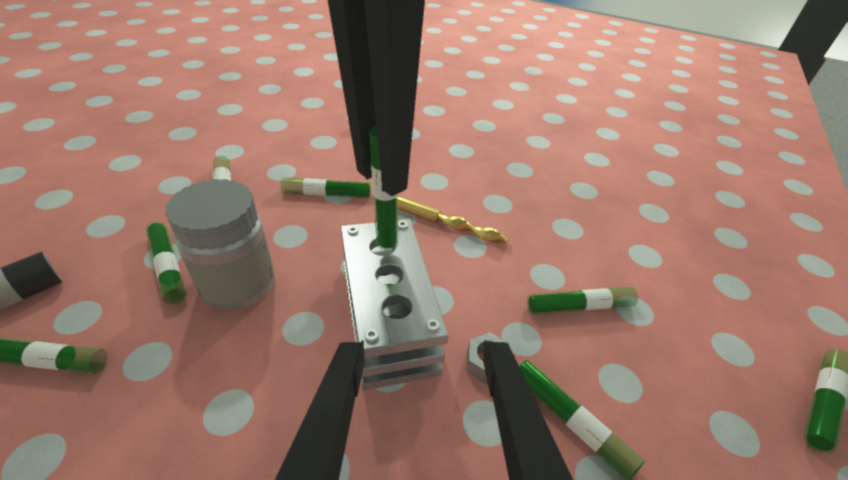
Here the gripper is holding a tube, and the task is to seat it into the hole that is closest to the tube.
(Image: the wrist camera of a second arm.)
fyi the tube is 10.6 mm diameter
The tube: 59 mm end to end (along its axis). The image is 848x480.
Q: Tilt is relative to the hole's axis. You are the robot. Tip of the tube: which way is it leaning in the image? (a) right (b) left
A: a
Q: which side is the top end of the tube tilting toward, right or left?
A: left
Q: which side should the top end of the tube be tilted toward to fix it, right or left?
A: right
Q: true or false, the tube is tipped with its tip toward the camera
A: true
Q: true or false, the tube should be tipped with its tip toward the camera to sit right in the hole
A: false
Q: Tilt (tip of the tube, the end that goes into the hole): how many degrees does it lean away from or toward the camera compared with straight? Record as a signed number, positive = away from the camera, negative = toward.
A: -3°
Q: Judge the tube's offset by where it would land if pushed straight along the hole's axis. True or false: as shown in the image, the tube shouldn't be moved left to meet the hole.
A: False
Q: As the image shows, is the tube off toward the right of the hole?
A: Yes
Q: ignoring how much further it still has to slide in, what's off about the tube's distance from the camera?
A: it's too close
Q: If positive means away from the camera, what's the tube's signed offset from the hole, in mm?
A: -5 mm
